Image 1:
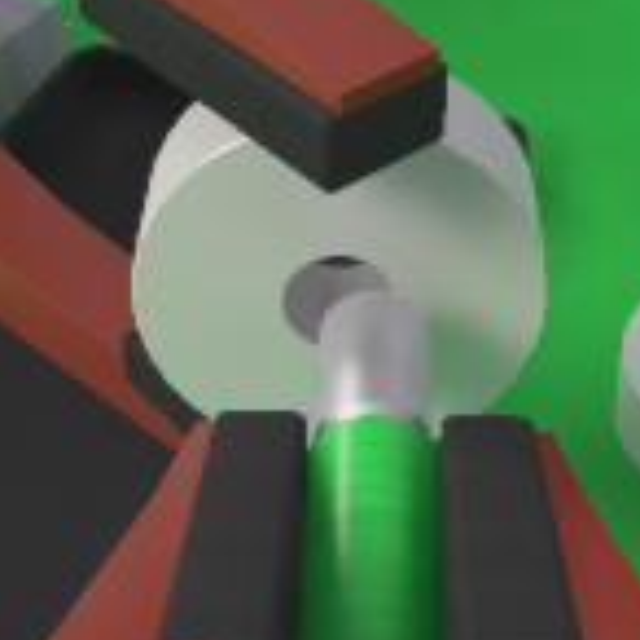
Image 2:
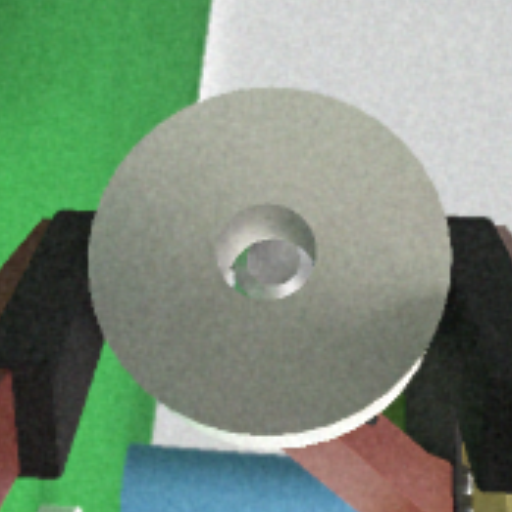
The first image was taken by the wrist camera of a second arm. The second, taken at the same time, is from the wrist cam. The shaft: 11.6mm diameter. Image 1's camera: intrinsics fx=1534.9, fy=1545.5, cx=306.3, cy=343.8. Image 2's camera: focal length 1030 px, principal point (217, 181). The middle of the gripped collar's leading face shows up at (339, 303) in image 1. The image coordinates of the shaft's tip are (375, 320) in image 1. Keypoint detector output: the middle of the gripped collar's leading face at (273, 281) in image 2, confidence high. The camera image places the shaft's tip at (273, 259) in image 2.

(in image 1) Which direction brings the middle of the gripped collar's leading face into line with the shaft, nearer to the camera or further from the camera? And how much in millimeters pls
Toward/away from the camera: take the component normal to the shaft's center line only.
0.1 mm nearer
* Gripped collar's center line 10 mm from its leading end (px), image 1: (340, 250)
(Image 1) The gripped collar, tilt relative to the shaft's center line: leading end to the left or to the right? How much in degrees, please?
0.9 deg right
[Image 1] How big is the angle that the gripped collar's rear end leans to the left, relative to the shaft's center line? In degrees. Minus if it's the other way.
0.9
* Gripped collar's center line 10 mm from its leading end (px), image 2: (268, 262)
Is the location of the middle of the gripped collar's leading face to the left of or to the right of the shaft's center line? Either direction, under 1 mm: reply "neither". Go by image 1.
Left
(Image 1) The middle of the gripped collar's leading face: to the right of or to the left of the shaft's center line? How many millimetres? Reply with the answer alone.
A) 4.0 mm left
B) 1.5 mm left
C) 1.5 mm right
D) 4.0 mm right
A
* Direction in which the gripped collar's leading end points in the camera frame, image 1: [-0.03, 0.62, -0.78]
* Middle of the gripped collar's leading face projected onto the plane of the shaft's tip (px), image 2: (272, 287)
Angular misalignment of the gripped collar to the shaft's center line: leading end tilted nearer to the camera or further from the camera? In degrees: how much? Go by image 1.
3.5 deg nearer
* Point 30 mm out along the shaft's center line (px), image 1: (379, 157)
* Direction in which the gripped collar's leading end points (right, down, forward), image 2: [0.11, 0.34, 0.93]
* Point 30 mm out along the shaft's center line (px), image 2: (275, 185)
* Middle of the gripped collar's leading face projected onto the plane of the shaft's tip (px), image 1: (338, 320)
